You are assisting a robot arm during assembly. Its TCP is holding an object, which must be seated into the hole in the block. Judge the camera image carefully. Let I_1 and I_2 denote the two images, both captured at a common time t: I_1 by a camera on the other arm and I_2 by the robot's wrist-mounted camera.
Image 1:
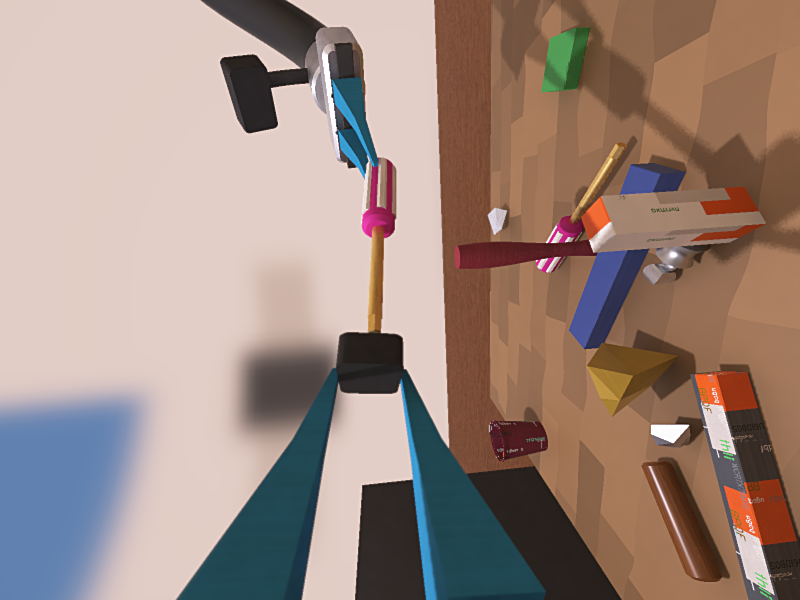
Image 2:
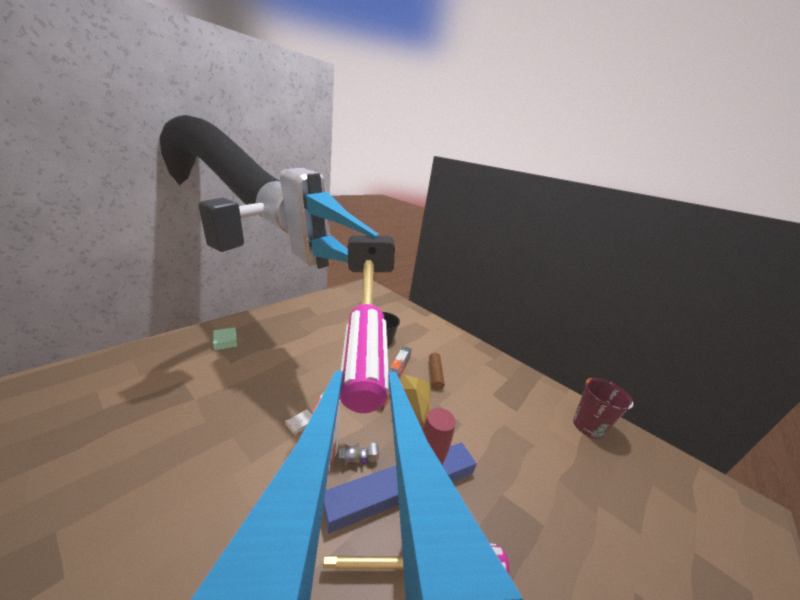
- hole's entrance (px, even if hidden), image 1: (357, 351)
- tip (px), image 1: (374, 333)
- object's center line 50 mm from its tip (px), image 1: (377, 263)
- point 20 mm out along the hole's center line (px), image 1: (359, 319)
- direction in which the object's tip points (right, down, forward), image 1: [0.01, 0.83, -0.56]
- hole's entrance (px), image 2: (372, 250)
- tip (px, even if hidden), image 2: (368, 263)
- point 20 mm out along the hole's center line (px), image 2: (371, 260)
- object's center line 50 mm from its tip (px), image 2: (367, 292)
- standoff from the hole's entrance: 9.4 mm
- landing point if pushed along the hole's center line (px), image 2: (368, 259)
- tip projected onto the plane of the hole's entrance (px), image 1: (373, 349)
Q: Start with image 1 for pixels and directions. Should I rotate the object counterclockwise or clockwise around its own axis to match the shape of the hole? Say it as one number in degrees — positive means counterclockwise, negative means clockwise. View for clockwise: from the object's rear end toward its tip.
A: 0.2
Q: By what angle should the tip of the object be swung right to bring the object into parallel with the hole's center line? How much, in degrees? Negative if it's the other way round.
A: 0.0
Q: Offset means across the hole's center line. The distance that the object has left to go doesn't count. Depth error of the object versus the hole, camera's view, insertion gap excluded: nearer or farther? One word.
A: nearer
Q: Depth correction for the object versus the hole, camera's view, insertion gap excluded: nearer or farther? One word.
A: farther
